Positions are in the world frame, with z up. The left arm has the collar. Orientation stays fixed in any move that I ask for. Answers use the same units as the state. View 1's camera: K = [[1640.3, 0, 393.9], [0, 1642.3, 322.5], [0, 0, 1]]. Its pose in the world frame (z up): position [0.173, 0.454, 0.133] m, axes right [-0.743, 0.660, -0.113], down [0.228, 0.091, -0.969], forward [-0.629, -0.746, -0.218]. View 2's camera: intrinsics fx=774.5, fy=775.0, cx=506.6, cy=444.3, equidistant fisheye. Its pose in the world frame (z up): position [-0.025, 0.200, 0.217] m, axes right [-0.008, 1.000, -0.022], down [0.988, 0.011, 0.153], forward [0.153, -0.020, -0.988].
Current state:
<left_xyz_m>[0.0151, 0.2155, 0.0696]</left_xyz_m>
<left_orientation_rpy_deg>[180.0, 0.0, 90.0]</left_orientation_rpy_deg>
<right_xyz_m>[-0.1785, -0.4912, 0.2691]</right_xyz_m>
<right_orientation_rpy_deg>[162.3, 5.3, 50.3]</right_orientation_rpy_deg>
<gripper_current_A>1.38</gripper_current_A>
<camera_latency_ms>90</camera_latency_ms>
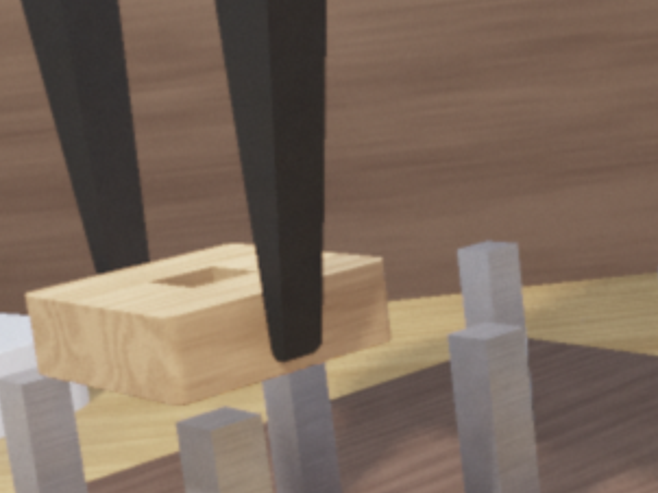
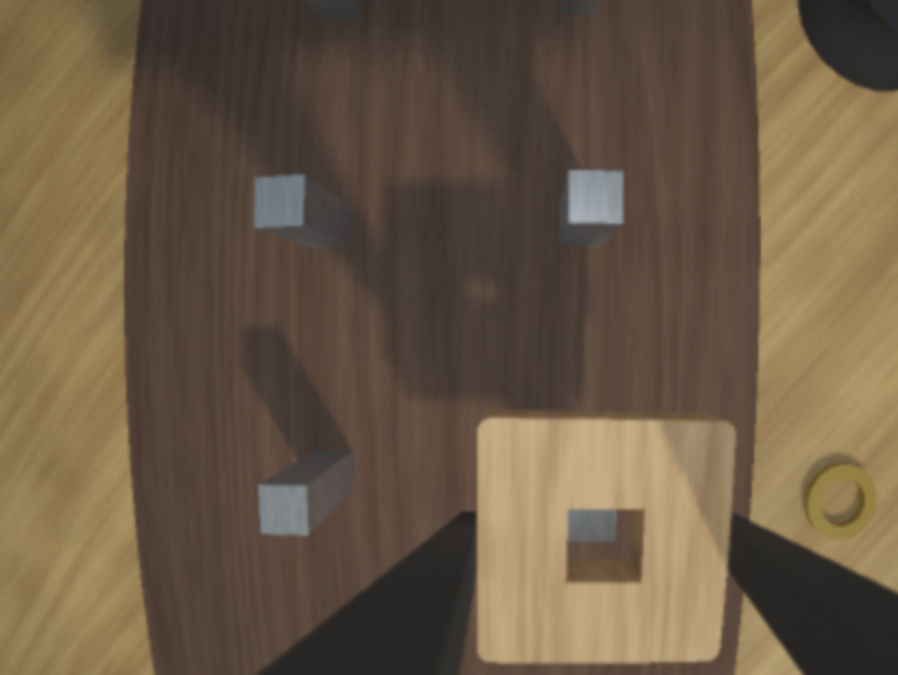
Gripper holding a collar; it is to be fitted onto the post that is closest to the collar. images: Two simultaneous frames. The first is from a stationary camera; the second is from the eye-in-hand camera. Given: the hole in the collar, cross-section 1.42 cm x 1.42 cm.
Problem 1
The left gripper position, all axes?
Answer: [0.0151, 0.2155, 0.0696]

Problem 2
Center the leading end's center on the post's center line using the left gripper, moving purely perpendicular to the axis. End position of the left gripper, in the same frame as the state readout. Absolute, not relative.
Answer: [0.0157, 0.2151, 0.0696]

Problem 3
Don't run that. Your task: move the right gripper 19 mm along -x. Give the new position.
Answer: [-0.1975, -0.4912, 0.2691]
